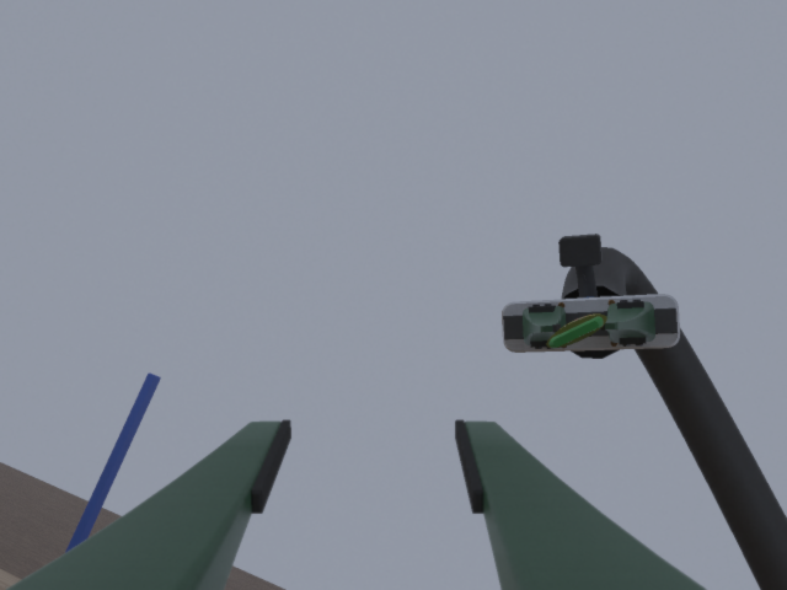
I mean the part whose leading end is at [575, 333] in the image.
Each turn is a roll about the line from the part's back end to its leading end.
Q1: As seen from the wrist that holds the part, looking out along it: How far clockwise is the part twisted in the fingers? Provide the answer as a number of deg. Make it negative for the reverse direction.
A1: 23.6

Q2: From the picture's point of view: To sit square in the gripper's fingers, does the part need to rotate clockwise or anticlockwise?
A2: Clockwise
